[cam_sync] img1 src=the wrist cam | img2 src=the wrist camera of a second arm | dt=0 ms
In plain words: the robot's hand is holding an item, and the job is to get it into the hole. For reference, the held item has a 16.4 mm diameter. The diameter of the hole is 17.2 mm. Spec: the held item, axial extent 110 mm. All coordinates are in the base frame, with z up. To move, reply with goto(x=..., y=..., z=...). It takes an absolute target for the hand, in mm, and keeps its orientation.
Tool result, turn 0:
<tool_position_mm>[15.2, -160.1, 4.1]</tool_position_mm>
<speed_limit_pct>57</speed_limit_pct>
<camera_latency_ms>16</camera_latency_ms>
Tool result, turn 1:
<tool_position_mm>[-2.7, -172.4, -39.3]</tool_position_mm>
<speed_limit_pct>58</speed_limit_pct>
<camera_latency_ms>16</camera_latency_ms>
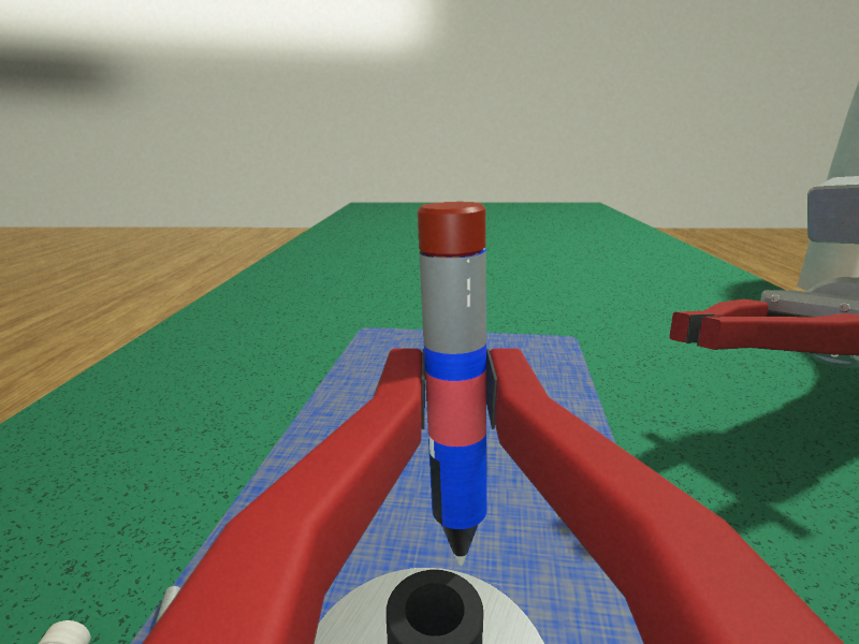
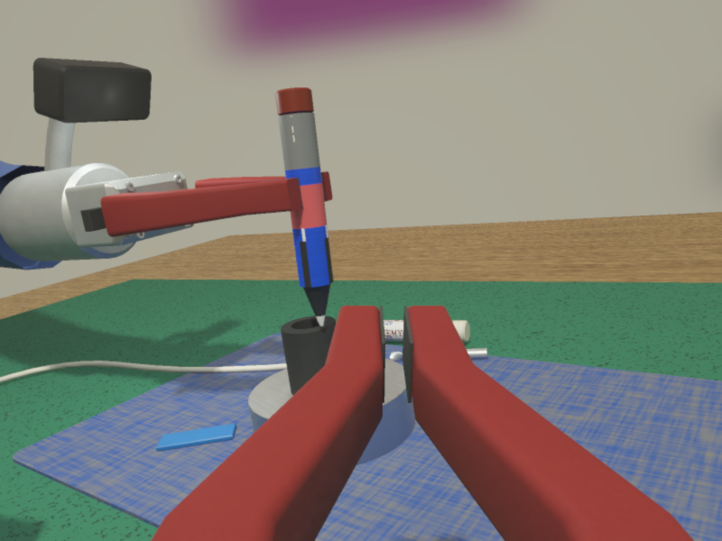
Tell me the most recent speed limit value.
58%
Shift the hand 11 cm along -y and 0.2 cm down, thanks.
goto(x=-2.7, y=-282.4, z=-41.3)
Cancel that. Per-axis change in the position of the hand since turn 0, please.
[-17.9, -12.3, -43.4]
